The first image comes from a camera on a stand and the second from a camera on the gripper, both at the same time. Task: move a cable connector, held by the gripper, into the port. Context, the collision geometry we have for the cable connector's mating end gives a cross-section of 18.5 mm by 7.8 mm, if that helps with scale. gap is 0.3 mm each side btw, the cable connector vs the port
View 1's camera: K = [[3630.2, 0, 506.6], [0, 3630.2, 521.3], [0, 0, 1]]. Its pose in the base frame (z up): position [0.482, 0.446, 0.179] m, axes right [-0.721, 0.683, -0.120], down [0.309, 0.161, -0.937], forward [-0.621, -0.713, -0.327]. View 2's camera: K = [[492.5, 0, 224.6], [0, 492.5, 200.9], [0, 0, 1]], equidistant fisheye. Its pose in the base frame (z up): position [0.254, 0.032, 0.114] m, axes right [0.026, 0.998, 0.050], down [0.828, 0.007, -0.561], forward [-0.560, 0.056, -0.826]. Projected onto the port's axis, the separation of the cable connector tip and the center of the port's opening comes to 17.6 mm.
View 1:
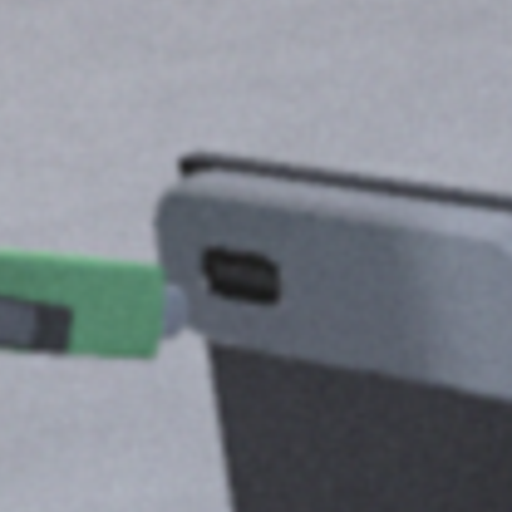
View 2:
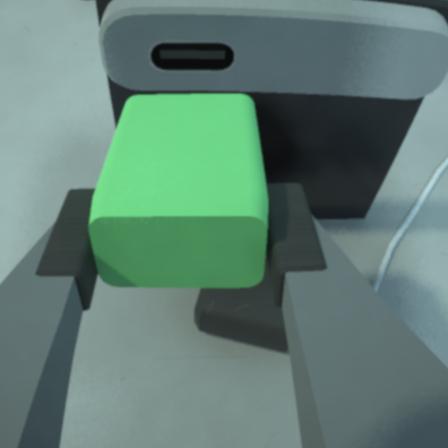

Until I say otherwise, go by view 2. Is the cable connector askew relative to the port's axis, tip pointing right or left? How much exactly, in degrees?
Right, 2°
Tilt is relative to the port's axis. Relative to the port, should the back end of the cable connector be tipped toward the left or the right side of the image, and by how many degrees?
Toward the right side, 2 degrees
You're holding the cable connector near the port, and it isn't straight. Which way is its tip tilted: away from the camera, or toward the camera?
away
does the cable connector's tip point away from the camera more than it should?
yes
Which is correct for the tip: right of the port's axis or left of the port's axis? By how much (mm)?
0 mm
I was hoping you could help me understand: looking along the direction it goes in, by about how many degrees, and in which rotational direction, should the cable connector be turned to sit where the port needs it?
2° clockwise
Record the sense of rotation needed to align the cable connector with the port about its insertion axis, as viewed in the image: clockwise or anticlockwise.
clockwise
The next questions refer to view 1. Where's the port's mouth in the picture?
(241, 276)
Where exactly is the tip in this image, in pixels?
(149, 309)
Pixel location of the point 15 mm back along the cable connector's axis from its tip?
(64, 303)
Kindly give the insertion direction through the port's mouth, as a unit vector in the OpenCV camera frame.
[0.72, -0.31, 0.62]
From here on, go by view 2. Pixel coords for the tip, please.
(191, 111)
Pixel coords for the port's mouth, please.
(192, 56)
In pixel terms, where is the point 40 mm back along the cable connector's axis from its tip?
(179, 243)
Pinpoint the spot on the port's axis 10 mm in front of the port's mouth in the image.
(191, 85)
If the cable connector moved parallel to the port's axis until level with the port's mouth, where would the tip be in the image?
(192, 56)
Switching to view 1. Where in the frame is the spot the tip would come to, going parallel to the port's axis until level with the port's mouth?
(242, 277)
